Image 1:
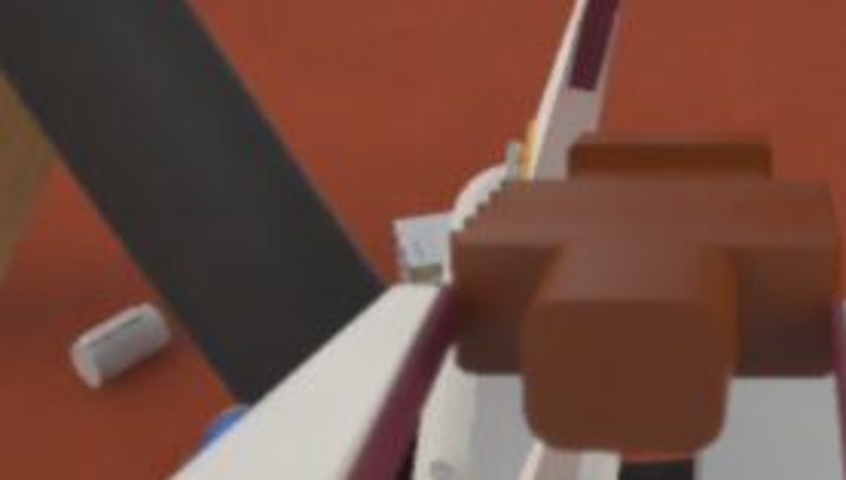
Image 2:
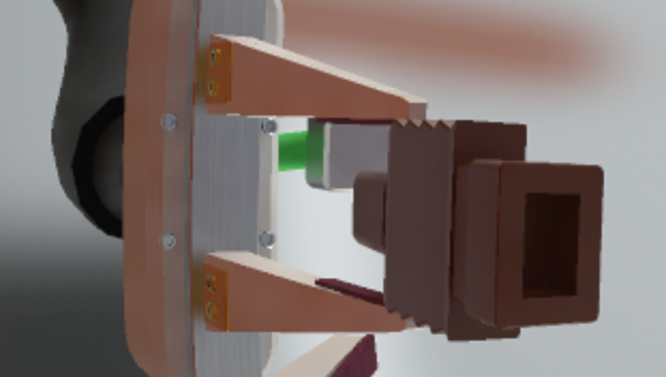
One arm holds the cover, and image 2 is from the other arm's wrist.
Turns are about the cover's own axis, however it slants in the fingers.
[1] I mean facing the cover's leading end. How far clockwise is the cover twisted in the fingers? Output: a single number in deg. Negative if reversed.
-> 1

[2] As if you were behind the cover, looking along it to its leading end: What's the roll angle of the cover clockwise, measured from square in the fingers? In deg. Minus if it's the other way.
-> -1
